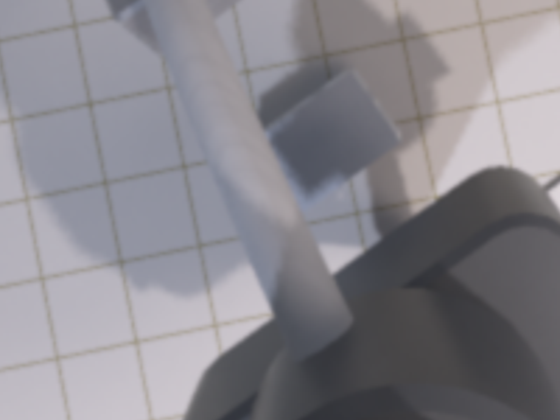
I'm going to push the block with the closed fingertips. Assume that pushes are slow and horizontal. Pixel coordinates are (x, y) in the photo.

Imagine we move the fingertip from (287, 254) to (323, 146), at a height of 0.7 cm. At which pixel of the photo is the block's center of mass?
(325, 139)

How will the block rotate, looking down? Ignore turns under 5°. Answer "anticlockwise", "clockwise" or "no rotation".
no rotation
